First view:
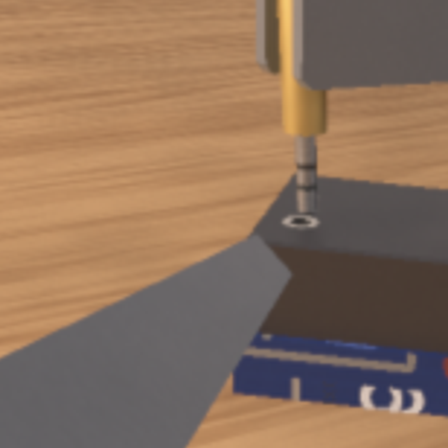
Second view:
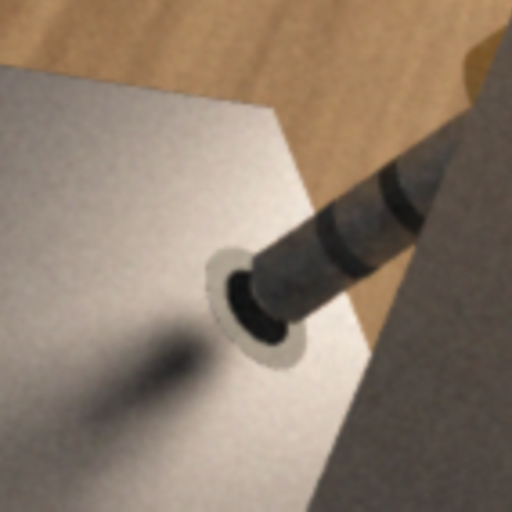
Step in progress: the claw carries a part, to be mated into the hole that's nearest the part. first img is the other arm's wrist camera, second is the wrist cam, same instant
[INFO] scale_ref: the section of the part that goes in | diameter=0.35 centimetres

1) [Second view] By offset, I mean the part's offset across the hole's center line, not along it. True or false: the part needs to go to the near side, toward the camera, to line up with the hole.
False
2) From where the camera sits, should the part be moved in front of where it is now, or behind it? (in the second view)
behind
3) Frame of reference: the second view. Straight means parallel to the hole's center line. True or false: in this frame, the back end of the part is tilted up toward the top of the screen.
False
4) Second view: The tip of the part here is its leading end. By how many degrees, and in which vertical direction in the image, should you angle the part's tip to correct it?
1.9° down
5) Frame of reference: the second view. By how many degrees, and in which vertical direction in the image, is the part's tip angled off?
1.9° up
